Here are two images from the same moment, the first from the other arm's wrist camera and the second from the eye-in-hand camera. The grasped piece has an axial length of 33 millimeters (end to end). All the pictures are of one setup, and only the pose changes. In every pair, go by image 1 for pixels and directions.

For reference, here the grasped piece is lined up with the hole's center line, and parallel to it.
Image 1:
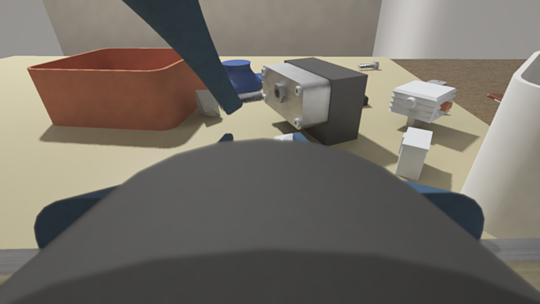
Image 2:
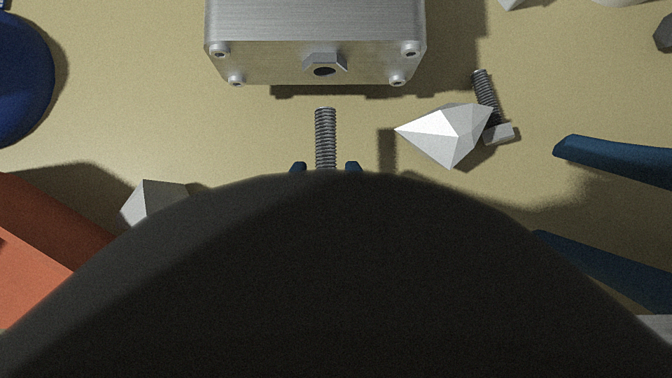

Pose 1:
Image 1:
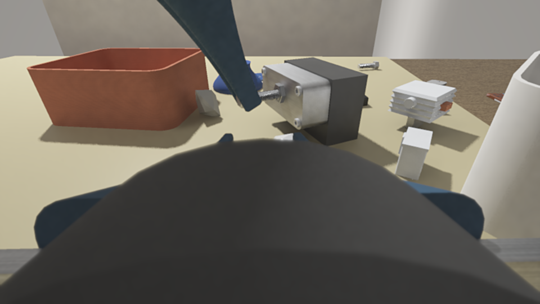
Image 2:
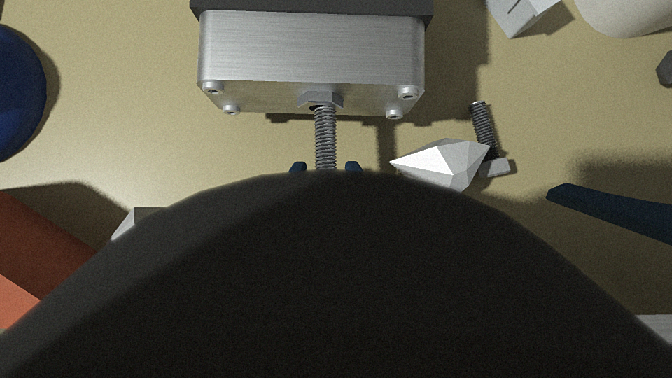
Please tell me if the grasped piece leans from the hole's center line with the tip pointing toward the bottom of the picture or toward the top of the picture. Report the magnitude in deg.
2 deg down
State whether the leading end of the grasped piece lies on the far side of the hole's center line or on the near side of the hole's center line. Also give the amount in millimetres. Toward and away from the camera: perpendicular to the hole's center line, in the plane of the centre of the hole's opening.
1.5 mm to the near side
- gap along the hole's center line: 0.3 mm

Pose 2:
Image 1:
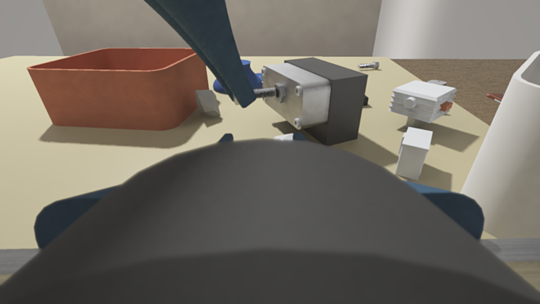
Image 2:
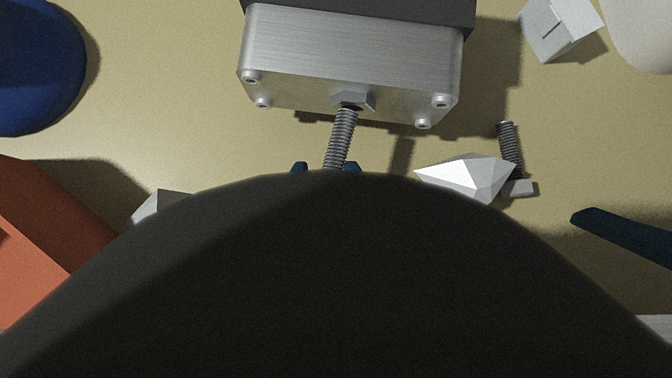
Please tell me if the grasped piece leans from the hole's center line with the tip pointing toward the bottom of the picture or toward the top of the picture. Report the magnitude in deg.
3 deg down
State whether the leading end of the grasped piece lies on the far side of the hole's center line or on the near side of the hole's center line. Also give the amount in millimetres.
1.0 mm to the far side
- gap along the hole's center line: 1.6 mm

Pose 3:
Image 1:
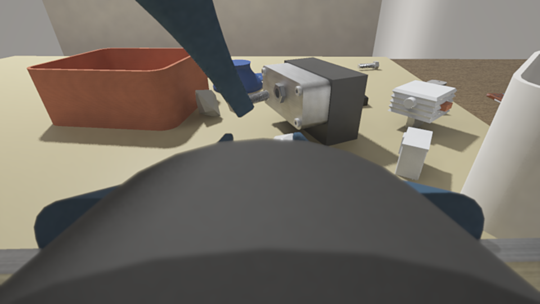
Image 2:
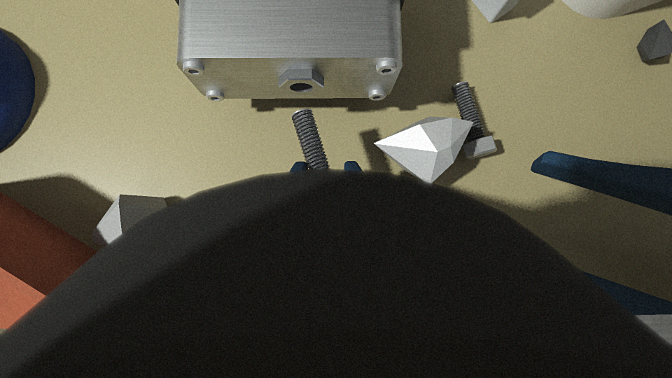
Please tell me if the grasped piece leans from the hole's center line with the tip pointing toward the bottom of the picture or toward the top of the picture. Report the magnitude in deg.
6 deg up
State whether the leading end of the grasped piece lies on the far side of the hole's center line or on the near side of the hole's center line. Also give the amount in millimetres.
0.0 mm
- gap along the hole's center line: 9.3 mm

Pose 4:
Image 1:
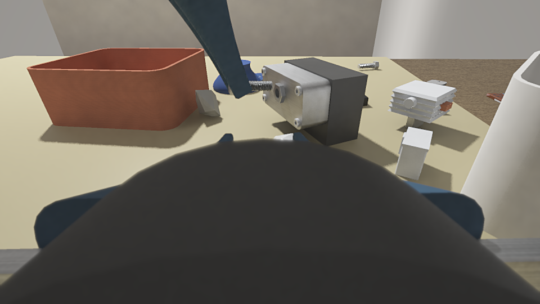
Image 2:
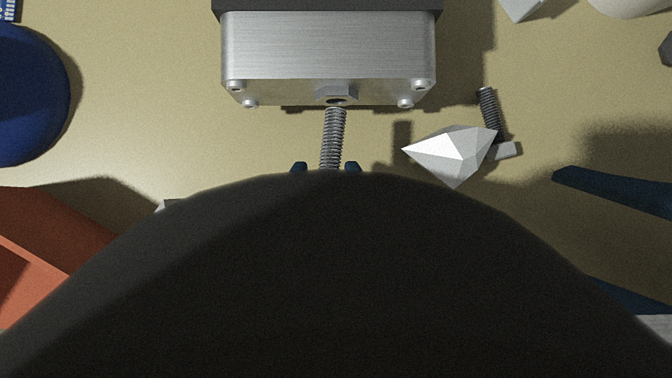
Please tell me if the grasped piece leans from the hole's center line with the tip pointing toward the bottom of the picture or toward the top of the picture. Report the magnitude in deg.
8 deg down
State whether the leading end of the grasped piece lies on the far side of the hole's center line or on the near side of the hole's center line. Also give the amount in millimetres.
1.7 mm to the near side
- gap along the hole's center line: 5.0 mm

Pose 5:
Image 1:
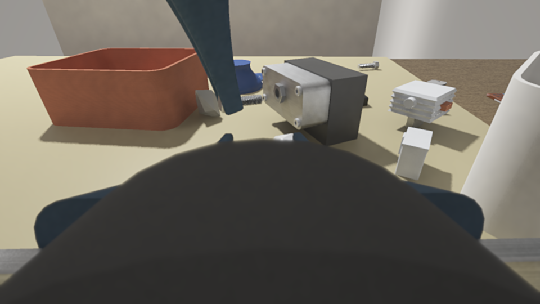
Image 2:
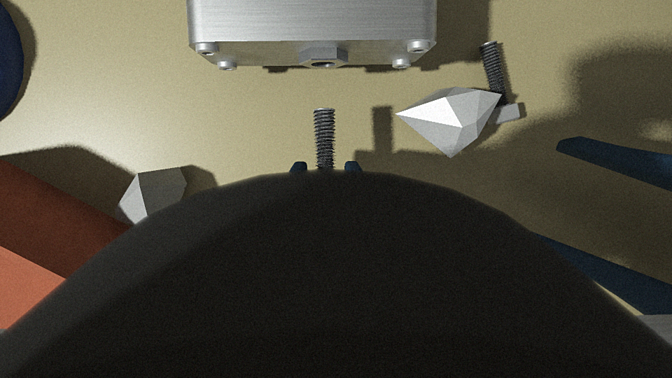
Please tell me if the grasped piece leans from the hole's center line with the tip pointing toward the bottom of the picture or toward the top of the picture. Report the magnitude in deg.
2 deg down
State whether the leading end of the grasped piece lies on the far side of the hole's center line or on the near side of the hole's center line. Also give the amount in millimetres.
1.1 mm to the far side
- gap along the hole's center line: 14.4 mm
